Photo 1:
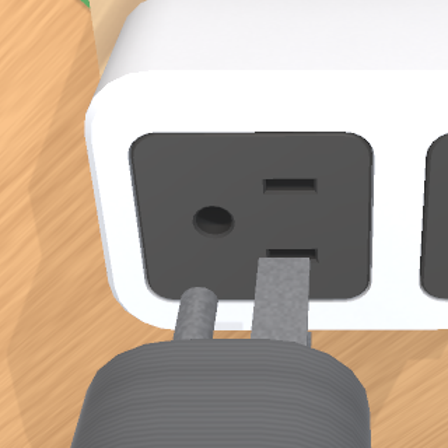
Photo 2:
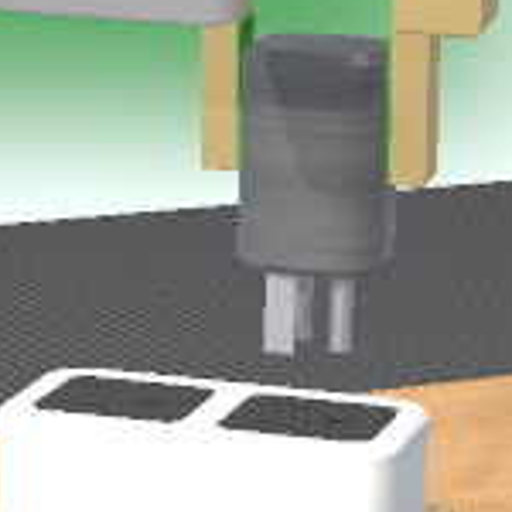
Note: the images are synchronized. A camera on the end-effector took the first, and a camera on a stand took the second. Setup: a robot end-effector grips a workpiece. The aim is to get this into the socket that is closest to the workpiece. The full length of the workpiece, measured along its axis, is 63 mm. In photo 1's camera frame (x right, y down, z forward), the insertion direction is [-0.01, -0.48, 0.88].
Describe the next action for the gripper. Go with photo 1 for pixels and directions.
It's lined up and straight, so slide it straight in.
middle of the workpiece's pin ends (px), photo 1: (245, 297)
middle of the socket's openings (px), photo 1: (255, 222)
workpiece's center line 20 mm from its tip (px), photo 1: (230, 433)
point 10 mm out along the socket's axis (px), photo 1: (249, 272)
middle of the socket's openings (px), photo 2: (309, 417)
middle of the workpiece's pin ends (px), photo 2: (311, 349)
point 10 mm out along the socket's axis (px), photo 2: (310, 370)
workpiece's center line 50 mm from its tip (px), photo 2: (320, 109)
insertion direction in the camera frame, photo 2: [-0.02, 0.95, 0.31]
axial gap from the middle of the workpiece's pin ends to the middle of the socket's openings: 14.7 mm
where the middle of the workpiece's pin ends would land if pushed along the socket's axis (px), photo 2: (309, 417)
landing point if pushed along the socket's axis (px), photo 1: (254, 221)
